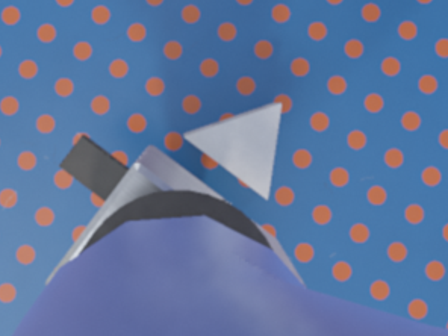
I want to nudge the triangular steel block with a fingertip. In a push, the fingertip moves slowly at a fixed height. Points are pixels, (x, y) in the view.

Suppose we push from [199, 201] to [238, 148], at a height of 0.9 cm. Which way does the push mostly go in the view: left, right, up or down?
up

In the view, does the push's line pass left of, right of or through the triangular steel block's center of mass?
Through it

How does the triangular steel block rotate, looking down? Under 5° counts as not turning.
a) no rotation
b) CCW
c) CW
a
